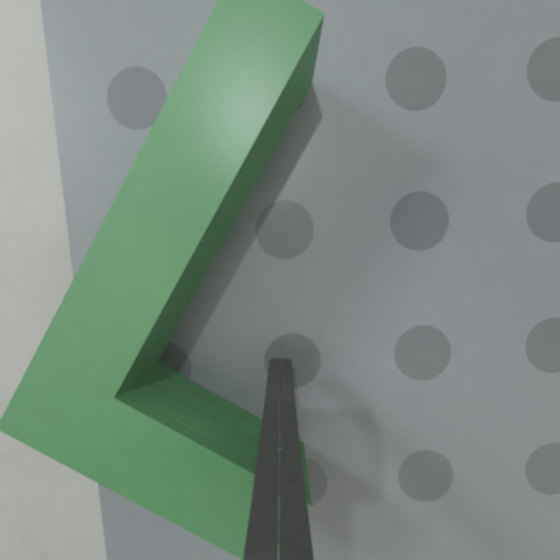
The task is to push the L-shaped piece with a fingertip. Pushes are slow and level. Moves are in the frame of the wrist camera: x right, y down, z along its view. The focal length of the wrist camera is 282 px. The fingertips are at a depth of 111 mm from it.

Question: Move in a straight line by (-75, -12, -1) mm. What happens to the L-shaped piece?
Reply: It slides, and turns clockwise by about 15° (seen from above).

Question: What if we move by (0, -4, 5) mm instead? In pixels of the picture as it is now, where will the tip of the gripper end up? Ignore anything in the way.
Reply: (280, 348)

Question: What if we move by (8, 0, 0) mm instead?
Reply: (300, 361)
